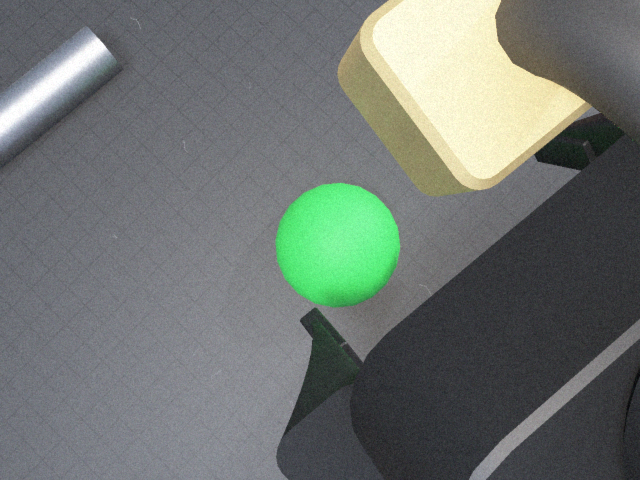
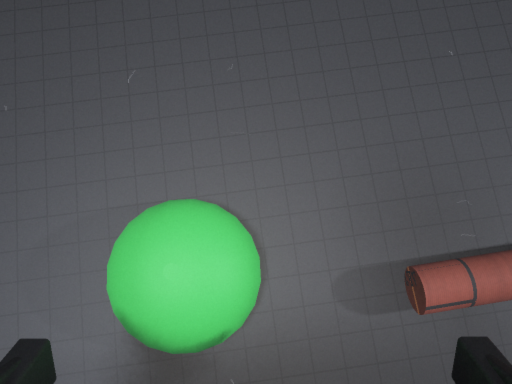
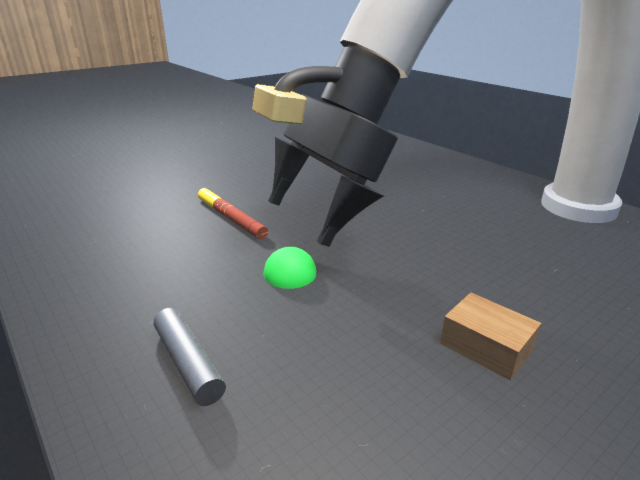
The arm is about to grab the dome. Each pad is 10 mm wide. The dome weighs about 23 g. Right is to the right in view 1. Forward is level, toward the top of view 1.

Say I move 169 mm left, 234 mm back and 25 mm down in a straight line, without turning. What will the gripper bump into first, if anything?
The wooden block
